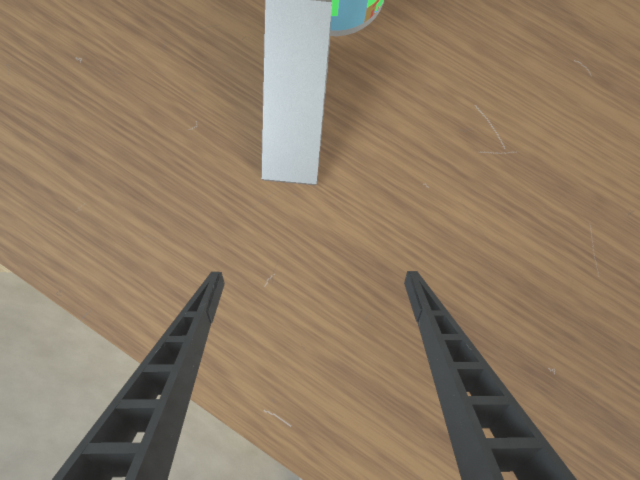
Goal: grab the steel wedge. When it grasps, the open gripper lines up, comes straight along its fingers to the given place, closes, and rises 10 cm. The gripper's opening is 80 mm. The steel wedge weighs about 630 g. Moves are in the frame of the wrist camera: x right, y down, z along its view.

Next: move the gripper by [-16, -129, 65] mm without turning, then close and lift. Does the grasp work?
Yes.
